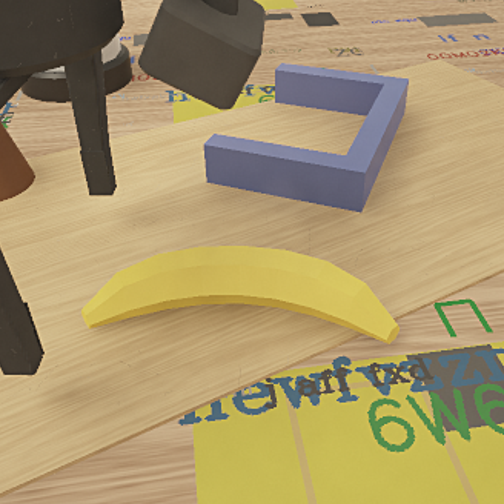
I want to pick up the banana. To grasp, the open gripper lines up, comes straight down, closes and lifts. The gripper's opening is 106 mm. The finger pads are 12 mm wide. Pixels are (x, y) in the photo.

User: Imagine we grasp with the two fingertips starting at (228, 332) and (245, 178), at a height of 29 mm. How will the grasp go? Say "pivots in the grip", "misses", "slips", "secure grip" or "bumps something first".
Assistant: misses
